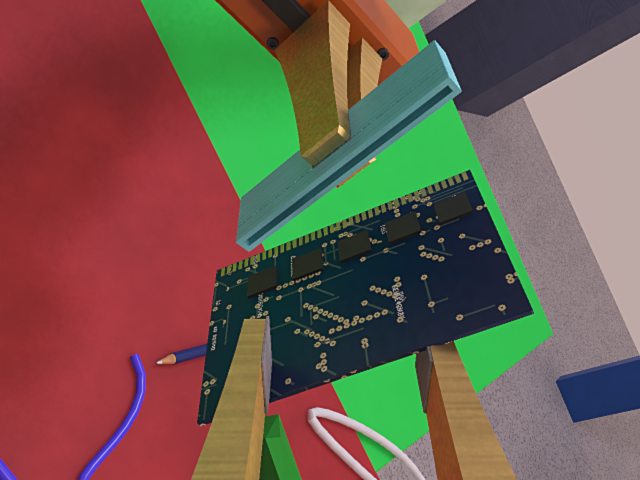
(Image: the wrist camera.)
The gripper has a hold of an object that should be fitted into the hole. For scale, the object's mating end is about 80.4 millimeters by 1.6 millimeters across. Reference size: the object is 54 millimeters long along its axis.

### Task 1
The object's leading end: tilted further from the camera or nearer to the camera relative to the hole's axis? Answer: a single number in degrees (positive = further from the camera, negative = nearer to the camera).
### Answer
3
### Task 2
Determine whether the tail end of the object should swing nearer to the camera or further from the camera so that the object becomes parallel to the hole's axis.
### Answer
further
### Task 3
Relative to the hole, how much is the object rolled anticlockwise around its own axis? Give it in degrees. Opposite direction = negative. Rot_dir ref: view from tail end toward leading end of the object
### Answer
-18
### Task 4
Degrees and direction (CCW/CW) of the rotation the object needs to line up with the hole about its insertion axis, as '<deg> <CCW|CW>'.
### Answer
18 CCW
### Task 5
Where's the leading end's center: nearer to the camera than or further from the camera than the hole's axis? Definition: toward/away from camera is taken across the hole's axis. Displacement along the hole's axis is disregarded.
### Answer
further
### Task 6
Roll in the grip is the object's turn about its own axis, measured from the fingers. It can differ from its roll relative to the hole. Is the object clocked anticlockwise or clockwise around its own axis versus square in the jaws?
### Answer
anticlockwise
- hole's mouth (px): (338, 173)
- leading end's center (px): (338, 223)
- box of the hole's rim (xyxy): [245, 87, 449, 244]
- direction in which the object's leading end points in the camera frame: [-0.06, -0.62, 0.78]
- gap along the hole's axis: 13.6 mm
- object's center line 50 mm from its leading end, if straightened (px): (349, 364)
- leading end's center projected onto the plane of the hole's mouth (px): (335, 195)
